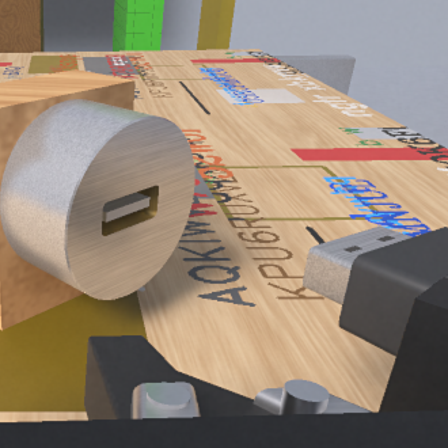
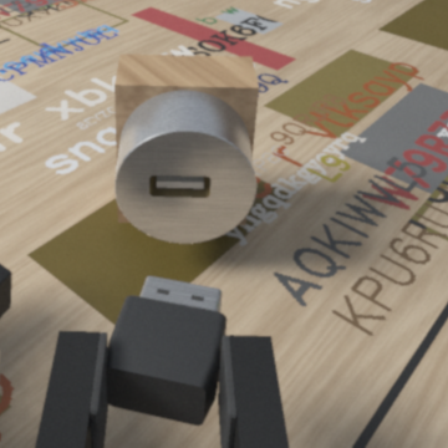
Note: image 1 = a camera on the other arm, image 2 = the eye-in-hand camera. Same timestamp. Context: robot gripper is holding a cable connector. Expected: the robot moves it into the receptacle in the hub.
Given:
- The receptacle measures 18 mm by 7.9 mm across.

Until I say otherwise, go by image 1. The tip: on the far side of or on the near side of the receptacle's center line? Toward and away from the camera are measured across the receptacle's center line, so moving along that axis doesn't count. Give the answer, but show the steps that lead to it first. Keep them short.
Image 1: tip at (341, 255), receptacle at (131, 210)
Image 2: tip at (183, 293), receptacle at (180, 186)
Let g be the gap along the axis, d the offset away from image 1's camera, and s the offset downward in image 1
s ≈ -5.3 mm
In image 1 it looks 35.1 mm out along the axis: 0.79 g + 0.62 d + 0.02 s = 35.1
In image 2 it looks 0.7 mm across the axis (right is positive): 0.88 d - 0.48 s = 0.7
Solving: g = 46.2 mm, d = -2.1 mm
Answer: Near side

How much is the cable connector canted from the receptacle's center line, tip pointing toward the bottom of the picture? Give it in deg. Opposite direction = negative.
-3

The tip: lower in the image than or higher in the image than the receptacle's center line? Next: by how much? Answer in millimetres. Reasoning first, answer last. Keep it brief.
Tip at (341, 255), receptacle at (131, 210)
Gap along the axis ≈ 46.2 mm
Pushed straight in, it lands at (134, 185)
Its miss has a component of 24.9 px toward the top of the picture
Scale that way ≈ 4.68 px/mm
Offset = 24.9 / 4.68 = 5.3 mm
Answer: 5.3 mm higher

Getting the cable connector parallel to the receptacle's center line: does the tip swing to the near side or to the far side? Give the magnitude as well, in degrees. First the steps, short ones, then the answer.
Tip at (341, 255)
10 mm back along its center line: (397, 278)
If it were straight, that would be at (404, 277)
The difference has a component of 3.9 px to the near side
At about 1.89 px/mm, that's 3.9 / 1.89 = 2.1 mm
Its back end leans asin(2.1 / 10) = 12° that way, so its tip points to the far side
Answer: 12 degrees to the near side

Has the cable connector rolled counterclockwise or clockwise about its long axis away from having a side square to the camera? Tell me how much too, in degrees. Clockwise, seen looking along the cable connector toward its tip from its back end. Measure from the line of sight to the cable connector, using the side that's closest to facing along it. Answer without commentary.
27 degrees counterclockwise
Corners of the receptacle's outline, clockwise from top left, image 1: (102, 203), (159, 183), (156, 216), (101, 238)
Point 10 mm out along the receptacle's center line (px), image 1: (166, 223)
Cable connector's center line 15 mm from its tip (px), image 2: (168, 346)
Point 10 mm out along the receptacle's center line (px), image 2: (180, 208)
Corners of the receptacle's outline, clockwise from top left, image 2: (149, 175), (211, 176), (209, 197), (149, 196)
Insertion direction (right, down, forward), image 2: [0.02, -0.47, 0.88]
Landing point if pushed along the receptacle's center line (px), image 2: (182, 170)

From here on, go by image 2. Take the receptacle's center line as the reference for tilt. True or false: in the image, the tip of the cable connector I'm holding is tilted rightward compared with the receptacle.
True
